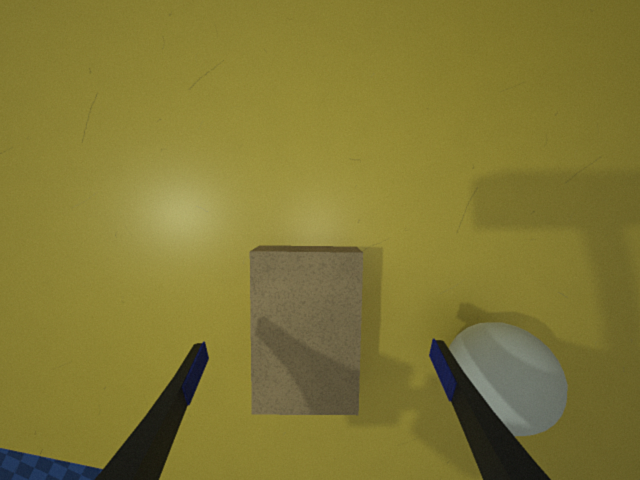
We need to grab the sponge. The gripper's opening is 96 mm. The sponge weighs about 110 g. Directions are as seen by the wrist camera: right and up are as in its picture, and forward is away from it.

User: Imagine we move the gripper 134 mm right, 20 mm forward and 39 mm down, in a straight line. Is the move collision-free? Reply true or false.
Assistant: false

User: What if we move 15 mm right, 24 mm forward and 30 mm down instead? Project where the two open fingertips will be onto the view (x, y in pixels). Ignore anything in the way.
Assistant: [254, 390] and [441, 388]

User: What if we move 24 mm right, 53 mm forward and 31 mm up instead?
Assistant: [280, 265] and [436, 263]
